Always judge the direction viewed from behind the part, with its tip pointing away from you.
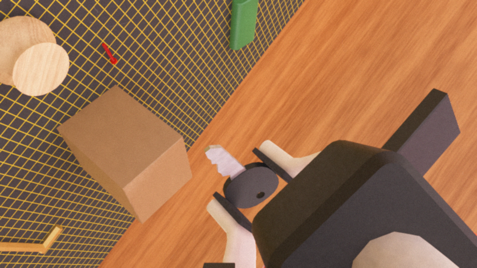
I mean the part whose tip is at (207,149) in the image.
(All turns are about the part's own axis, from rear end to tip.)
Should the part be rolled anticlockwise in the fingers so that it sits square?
No
